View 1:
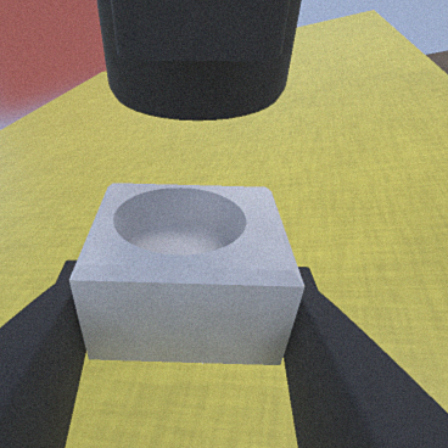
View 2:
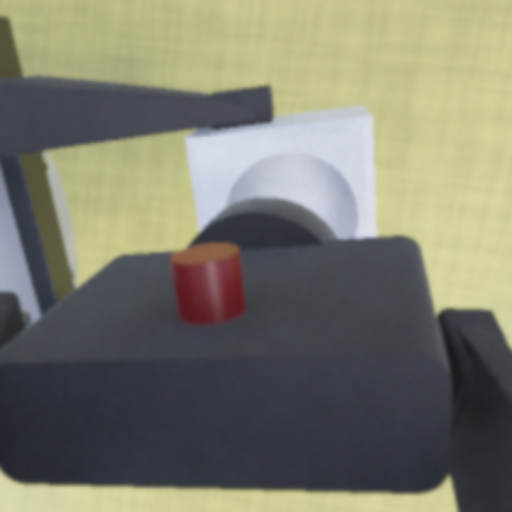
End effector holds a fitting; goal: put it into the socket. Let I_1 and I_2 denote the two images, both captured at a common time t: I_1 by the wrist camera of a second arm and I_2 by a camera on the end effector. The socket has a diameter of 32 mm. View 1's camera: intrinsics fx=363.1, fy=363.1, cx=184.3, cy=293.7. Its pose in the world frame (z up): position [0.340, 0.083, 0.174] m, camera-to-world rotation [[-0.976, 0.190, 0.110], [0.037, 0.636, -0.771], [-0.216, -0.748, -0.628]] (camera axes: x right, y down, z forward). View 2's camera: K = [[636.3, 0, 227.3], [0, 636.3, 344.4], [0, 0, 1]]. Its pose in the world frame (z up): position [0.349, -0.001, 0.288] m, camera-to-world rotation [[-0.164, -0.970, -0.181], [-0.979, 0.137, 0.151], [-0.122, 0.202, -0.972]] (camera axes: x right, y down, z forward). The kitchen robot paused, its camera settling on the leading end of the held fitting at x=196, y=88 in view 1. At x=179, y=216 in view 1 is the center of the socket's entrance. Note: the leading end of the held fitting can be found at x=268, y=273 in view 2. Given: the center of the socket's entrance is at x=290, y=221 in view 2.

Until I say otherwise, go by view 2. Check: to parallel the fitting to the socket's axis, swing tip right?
no

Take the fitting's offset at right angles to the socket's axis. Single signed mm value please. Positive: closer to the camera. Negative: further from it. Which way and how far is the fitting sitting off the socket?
-4
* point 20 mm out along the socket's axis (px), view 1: x=180, y=130
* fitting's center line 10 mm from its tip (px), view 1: x=198, y=20
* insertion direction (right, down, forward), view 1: [-0.02, 0.75, 0.66]
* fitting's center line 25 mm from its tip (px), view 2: x=246, y=320
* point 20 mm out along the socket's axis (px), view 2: x=288, y=245
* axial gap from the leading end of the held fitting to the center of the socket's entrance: 29 mm
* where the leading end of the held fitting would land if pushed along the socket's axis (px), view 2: x=274, y=234
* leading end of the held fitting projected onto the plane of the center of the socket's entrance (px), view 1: x=191, y=225

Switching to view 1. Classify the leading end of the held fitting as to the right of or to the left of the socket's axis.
right

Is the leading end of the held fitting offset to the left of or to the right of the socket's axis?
right

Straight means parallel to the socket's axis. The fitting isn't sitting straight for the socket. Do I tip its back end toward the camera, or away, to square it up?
Away
